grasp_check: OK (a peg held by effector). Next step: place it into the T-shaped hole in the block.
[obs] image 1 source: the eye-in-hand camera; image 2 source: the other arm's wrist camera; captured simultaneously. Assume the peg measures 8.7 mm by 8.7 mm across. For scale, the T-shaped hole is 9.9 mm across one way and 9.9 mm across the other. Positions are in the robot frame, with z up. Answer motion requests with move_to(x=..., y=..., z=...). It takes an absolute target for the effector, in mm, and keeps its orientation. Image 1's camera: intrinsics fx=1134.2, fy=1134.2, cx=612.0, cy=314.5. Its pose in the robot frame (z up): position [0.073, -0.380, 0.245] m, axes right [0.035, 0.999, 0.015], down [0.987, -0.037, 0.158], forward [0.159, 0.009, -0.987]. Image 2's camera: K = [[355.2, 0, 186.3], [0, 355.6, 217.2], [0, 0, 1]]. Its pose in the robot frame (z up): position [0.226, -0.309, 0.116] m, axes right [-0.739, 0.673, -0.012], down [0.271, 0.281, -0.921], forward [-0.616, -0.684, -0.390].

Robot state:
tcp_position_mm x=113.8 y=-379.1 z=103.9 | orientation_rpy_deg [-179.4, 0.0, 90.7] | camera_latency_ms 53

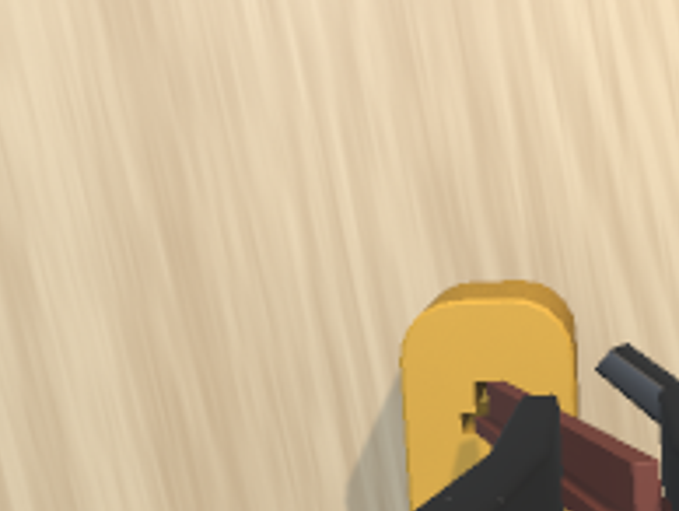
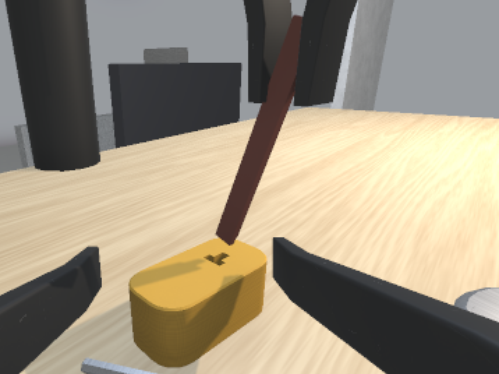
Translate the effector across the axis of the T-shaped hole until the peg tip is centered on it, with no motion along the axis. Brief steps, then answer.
Now at x=113.8 y=-379.1 z=103.9
Move by x=2.7 y=-2.8 z=0.0
x: 113.8 + 2.7 = 116.5
y: -379.1 - 2.8 = -381.9
z: 103.9 + 0.0 = 103.9
Answer: move_to(x=116.5, y=-381.9, z=103.9)
